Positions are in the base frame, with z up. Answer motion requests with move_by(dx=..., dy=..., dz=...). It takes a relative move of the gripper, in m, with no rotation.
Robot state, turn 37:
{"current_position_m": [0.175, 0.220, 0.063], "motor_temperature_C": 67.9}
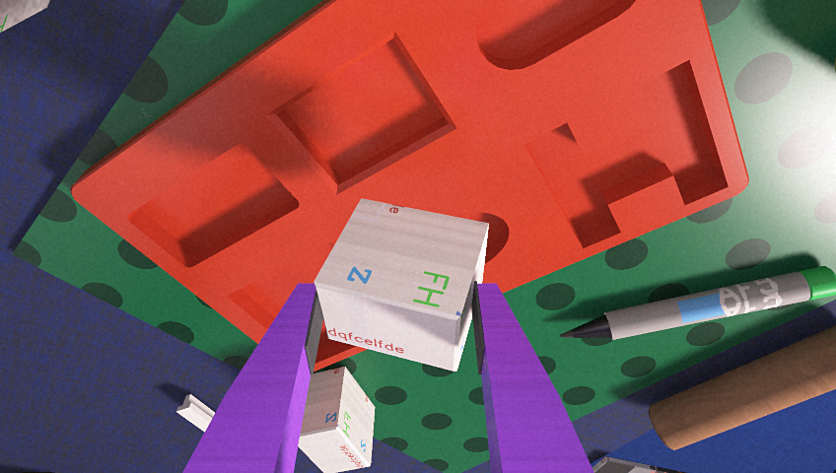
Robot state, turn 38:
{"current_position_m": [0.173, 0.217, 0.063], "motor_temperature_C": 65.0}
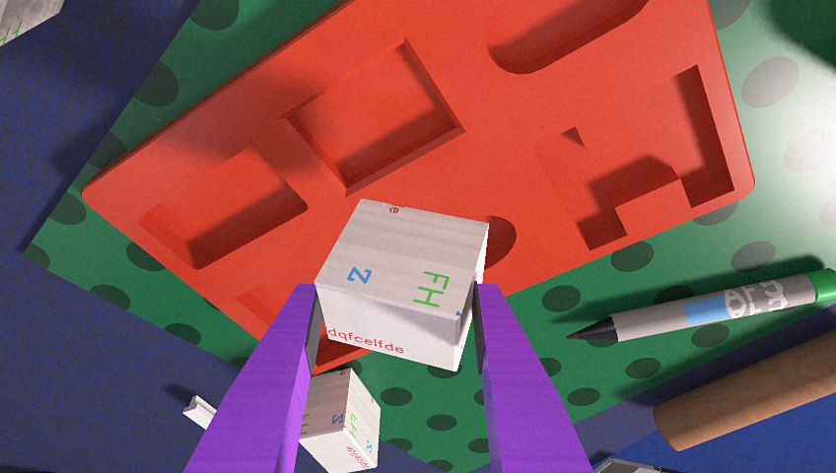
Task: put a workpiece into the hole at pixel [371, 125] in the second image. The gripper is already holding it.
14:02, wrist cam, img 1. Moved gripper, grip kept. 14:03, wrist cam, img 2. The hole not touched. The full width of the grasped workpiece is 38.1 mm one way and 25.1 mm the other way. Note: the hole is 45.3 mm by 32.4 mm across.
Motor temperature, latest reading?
65.0 C
